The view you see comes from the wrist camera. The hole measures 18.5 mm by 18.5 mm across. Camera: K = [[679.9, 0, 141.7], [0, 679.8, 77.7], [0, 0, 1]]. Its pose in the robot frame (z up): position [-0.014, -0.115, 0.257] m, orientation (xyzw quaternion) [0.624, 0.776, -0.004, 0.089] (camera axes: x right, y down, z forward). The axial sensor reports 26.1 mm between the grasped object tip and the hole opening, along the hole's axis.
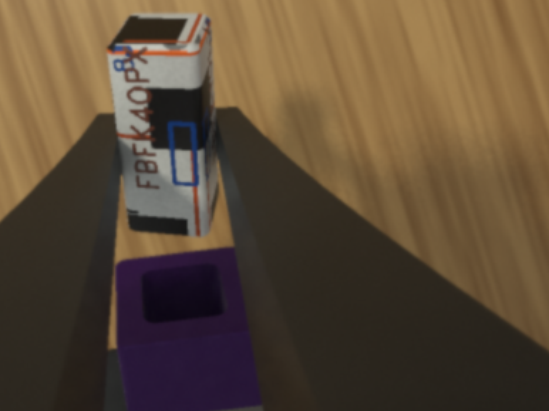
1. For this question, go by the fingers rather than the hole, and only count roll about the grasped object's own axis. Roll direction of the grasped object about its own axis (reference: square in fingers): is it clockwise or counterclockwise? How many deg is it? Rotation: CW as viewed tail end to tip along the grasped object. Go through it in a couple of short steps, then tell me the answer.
Across its tip, its midline runs from (141, 209) to (210, 214)
Square in the fingers, that would run from (140, 214) to (210, 209)
So it's rolled about 13° clockwise
So: clockwise, 13 degrees
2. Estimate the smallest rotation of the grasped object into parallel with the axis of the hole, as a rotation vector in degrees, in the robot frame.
[2, -4, 2]
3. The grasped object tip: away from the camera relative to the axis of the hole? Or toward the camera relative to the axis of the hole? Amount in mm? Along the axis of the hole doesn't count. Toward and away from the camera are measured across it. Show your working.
Tip at (175, 212), hole at (182, 291)
Gap along the axis ≈ 26.1 mm
Pushed straight in, it lands at (187, 317)
Its miss has a component of 26.1 px toward the camera
Scale that way ≈ 3.04 px/mm
Offset = 26.1 / 3.04 = 8.6 mm
So: toward, 8.6 mm
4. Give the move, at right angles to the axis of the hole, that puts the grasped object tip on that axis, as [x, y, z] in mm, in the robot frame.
[-1.7, -2.2, -8.1]
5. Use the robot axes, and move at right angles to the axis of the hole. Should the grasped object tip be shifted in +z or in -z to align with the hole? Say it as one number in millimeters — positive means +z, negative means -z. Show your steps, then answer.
Move right ≈ -0.5 mm, along [-0.32, 0.94, -0.13]
Move away from the camera ≈ 8.6 mm, along [-0.21, -0.21, -0.96]
z: -0.5 × -0.13 + 8.6 × -0.96 = -8.2 mm
So: -8.2
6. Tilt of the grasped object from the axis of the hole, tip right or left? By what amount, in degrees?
left, 2 degrees
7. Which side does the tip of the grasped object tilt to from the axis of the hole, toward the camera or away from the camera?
away
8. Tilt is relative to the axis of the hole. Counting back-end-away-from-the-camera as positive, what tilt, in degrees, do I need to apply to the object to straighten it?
5 degrees
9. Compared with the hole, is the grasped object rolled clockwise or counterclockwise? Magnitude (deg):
clockwise, 16 degrees
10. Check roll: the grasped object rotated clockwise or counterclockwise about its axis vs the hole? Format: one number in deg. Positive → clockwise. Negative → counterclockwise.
16
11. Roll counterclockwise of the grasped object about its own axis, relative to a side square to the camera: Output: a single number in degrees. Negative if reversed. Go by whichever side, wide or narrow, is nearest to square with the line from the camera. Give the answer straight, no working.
-14
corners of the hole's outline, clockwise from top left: (140, 271), (217, 261), (229, 314), (143, 325)
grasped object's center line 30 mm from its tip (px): (164, 77)
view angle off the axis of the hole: 52 degrees
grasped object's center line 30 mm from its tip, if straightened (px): (158, 71)
